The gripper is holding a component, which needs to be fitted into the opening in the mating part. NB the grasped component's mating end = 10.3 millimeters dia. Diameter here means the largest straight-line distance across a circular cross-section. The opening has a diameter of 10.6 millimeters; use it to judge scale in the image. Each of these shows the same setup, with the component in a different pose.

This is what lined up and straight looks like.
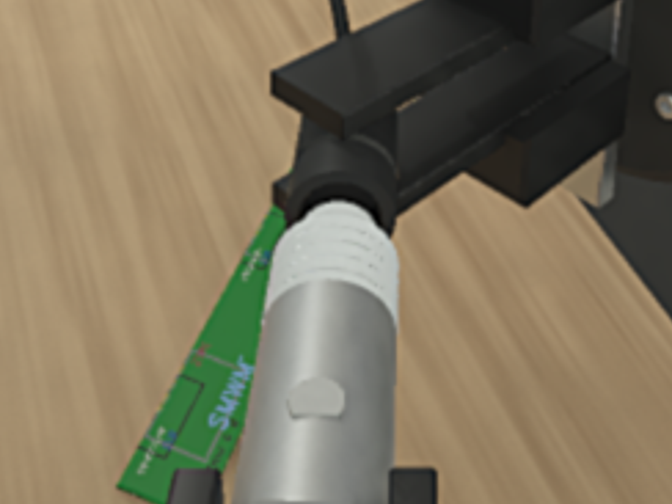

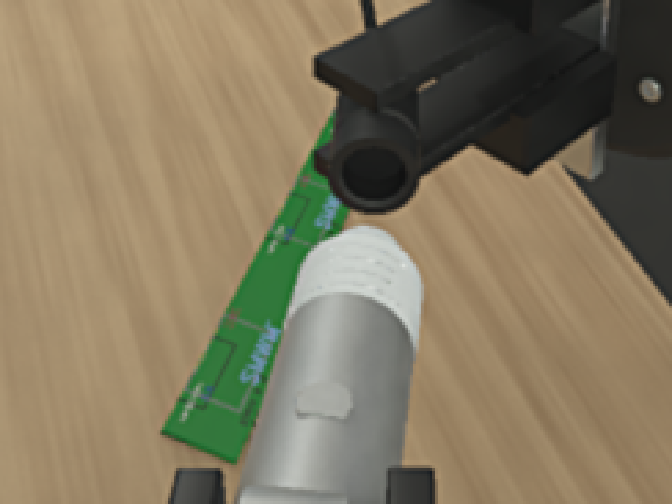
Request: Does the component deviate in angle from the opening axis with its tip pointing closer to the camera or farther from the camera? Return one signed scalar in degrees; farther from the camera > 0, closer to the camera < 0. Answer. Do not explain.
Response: 4.8

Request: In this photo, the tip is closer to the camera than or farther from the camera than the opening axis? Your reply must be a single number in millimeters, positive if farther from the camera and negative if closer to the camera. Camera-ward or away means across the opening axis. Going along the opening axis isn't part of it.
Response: -9.4

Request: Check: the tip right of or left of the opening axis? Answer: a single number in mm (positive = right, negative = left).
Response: -0.4

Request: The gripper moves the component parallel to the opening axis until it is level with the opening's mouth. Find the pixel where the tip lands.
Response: [373, 127]

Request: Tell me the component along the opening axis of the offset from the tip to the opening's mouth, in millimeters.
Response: 29.8

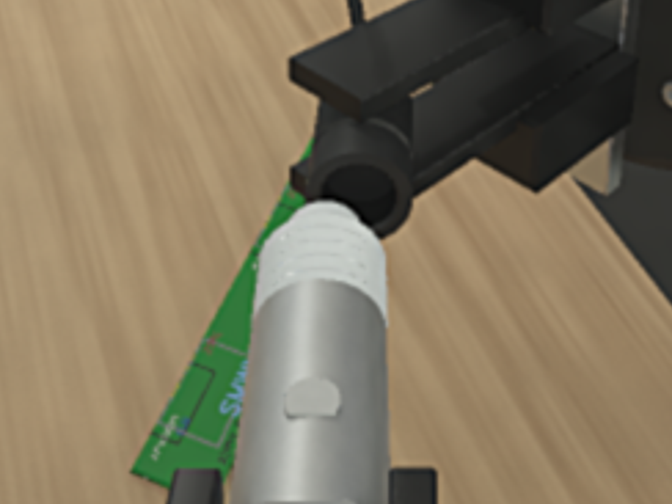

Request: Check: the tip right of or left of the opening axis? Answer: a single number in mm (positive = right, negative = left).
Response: -4.2

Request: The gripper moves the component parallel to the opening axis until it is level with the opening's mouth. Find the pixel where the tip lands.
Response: [328, 197]

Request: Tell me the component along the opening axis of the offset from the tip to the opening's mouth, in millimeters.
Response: 7.1
